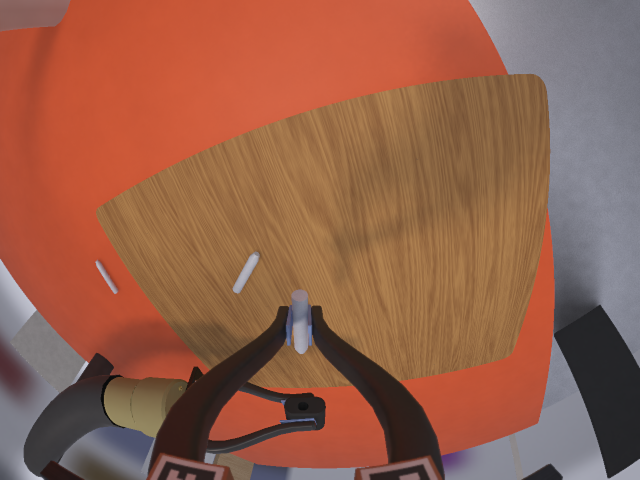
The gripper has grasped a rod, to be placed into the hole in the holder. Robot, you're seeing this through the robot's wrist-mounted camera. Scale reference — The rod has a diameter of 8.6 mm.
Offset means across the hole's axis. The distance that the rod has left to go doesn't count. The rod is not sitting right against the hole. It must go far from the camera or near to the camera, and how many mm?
Near to the camera, by 5.6 mm.

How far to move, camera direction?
5.6 mm toward the camera.

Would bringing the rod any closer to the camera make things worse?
No

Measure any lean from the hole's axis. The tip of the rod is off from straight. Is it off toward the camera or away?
away

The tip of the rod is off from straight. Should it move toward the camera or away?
toward

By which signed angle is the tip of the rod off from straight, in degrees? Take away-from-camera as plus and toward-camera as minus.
+7.6°

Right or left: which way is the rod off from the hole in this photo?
It's off to the right.

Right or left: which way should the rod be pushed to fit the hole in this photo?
It should be pushed to the left.

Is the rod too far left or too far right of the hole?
right
